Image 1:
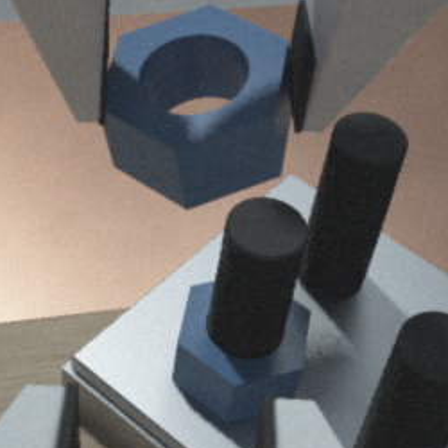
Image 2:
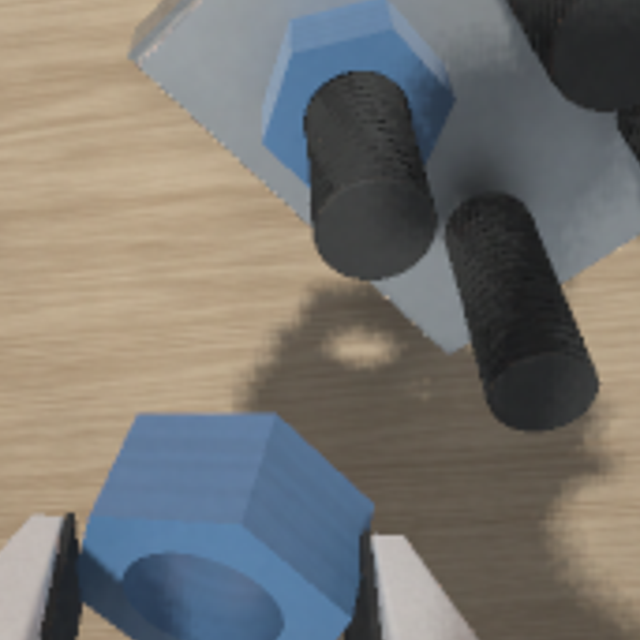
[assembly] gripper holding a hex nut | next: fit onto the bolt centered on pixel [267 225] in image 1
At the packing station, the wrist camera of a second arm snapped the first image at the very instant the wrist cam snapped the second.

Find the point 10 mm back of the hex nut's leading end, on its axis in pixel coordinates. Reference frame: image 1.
x=198, y=100
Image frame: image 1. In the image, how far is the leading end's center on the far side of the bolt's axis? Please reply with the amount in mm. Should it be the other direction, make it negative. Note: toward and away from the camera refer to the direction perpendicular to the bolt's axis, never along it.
-19
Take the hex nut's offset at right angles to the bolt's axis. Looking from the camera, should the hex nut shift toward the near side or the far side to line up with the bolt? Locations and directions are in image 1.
Far side
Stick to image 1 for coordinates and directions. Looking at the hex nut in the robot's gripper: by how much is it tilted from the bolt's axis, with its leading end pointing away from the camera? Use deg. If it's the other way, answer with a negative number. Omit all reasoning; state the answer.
+6
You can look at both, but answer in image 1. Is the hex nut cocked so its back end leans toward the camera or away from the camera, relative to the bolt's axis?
Toward
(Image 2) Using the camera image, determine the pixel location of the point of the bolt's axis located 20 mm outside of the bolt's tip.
x=387, y=310
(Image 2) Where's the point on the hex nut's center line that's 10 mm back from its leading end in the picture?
x=217, y=557
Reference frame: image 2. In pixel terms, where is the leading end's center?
x=237, y=496
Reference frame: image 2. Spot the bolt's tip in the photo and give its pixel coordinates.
x=374, y=233
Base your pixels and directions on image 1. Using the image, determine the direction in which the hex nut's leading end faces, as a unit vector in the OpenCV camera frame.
[0.15, 0.63, 0.76]
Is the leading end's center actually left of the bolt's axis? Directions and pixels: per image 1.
Yes
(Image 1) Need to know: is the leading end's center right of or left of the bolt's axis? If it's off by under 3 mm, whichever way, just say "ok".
Left
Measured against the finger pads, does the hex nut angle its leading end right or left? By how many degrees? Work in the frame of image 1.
Right, 13 degrees
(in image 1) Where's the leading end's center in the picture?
x=204, y=135
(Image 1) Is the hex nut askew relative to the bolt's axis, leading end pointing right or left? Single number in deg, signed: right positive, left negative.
+12
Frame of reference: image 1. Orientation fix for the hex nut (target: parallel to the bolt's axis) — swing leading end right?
No
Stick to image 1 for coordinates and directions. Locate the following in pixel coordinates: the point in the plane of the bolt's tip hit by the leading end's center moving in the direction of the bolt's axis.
x=184, y=275
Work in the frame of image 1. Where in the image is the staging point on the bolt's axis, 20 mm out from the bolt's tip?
x=280, y=164
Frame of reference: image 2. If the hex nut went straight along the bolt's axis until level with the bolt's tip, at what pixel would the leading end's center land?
x=244, y=304
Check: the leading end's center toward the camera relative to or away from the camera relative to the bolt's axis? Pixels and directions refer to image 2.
Away
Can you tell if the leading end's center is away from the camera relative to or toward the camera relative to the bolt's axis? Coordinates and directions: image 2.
Away
